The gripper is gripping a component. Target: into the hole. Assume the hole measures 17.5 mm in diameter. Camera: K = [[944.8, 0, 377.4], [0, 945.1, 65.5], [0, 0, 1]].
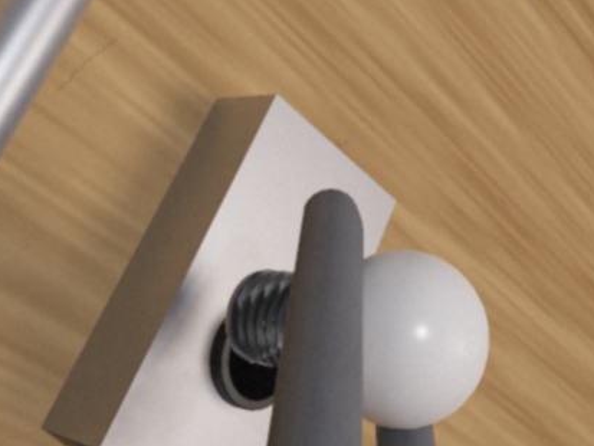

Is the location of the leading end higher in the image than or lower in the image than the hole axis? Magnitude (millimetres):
7.3 mm higher
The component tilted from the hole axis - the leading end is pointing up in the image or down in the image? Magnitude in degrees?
1° down
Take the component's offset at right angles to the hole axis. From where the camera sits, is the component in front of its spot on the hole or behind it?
in front
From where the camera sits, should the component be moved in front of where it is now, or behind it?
behind
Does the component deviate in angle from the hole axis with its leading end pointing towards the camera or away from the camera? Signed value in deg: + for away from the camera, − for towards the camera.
-1
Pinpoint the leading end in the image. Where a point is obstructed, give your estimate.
(258, 314)
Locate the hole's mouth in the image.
(262, 355)
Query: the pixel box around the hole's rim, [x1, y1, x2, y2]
[228, 311, 294, 401]
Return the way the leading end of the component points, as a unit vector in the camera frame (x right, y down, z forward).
[-0.74, 0.07, 0.67]
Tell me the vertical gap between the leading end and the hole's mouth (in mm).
12.7
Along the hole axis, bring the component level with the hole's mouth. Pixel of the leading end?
(216, 307)
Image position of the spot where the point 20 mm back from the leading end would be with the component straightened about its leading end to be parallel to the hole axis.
(334, 327)
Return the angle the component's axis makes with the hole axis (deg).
1
